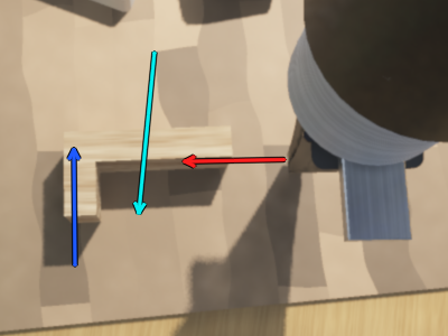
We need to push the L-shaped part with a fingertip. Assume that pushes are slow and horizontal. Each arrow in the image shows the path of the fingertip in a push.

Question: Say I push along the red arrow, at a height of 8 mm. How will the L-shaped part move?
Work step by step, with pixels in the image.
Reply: The push goes from [284, 159] to [184, 161].
In the image, it goes mostly left.
The center of mass is at [132, 160].
The push's line passes through the center of mass.
Pushing left, through the center of mass, slides it with almost no turn.
Answer: It slides along with almost no turn.
